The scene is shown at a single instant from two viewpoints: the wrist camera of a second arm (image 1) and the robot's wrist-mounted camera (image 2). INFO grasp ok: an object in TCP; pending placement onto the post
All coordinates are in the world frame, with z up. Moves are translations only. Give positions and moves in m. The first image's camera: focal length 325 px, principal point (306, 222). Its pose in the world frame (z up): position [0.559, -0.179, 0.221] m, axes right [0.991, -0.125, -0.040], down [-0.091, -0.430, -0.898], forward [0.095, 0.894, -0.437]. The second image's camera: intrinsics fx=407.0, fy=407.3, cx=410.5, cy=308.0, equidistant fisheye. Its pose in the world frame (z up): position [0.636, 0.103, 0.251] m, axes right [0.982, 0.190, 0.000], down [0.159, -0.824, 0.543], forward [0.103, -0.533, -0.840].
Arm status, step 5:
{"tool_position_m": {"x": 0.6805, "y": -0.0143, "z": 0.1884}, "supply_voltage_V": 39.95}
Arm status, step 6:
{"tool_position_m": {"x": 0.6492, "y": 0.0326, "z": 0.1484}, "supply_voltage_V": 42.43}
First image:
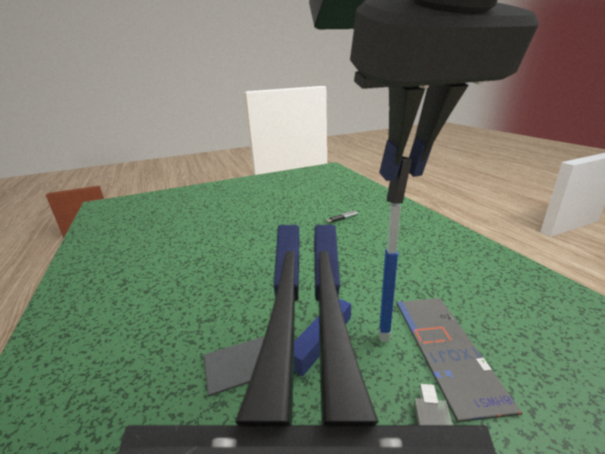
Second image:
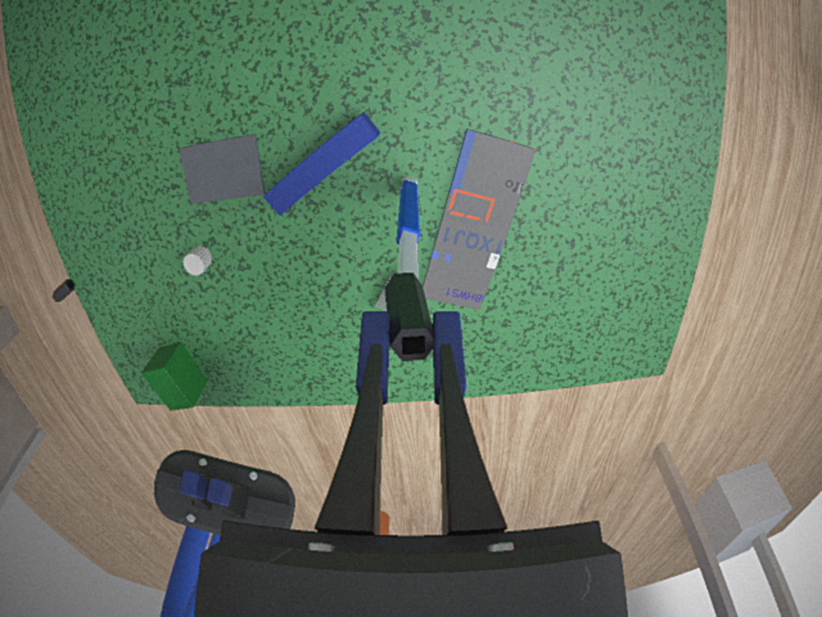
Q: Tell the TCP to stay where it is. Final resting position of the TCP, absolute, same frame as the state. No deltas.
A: {"x": 0.6492, "y": 0.0326, "z": 0.1484}
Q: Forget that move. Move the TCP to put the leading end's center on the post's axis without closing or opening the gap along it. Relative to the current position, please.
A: {"x": 0.0013, "y": 0.0002, "z": 0.0000}
